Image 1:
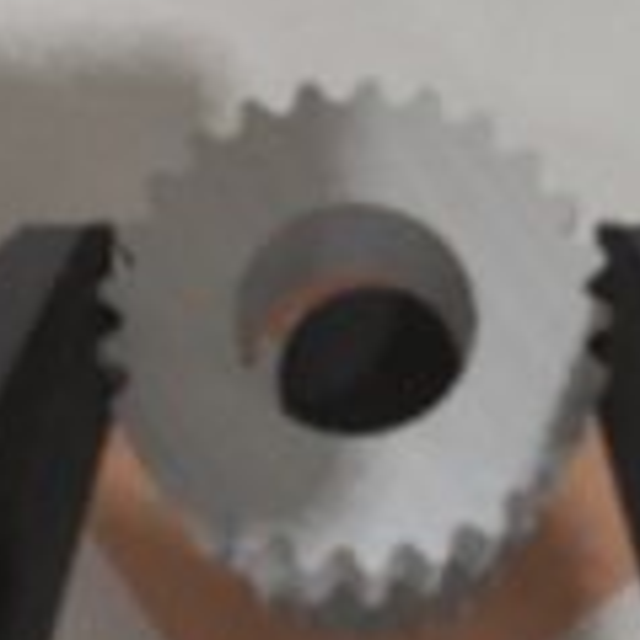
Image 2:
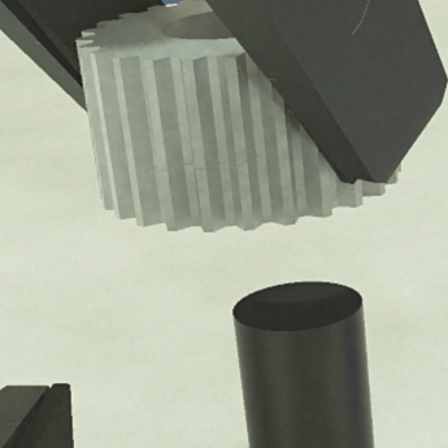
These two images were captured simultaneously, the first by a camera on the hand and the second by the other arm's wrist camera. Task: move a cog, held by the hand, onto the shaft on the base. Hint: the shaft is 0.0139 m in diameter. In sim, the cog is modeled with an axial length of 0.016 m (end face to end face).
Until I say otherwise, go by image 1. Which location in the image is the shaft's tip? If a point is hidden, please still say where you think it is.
(373, 377)
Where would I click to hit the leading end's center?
(354, 378)
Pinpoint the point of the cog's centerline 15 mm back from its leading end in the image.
(355, 321)
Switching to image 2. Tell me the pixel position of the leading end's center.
(251, 181)
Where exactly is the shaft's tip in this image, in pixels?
(297, 305)
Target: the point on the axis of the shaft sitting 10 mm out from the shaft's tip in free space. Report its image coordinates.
(288, 215)
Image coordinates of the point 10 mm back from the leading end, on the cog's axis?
(240, 82)
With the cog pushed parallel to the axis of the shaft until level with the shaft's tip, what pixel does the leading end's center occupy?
(265, 312)
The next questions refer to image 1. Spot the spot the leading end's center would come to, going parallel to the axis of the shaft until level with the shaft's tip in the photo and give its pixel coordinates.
(354, 422)
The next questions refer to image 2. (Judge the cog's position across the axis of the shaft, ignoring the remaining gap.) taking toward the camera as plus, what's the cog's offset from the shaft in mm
+1.2 mm
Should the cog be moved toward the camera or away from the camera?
away from the camera
